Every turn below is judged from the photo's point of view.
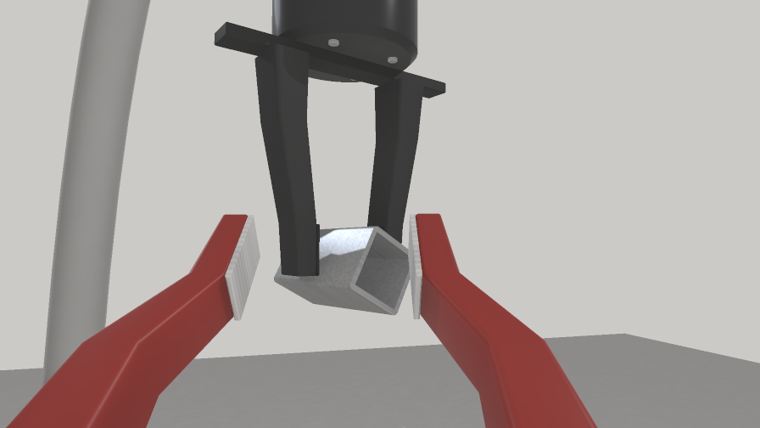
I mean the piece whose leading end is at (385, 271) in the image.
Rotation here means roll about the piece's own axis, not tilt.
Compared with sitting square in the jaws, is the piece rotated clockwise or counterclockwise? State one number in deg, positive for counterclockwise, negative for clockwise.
-28
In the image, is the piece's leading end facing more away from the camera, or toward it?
Toward
